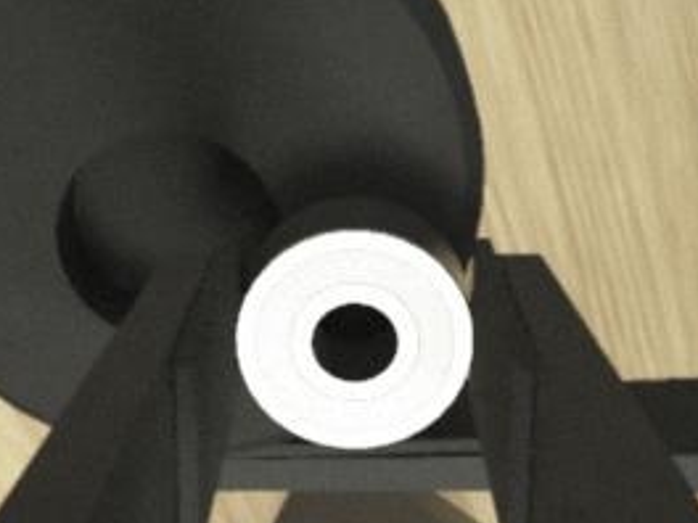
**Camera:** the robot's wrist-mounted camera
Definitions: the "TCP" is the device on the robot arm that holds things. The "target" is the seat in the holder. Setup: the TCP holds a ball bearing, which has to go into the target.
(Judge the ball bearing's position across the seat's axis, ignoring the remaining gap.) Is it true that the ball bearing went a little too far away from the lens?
Yes

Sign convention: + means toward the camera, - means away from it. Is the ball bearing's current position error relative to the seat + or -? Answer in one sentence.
The error is -.

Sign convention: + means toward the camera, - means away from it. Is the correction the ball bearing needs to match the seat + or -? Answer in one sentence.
The correction is +.

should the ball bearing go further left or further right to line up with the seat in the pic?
further left

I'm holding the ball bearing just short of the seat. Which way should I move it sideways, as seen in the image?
Left.

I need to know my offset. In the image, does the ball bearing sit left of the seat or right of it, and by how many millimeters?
Right of it, 21.8 mm
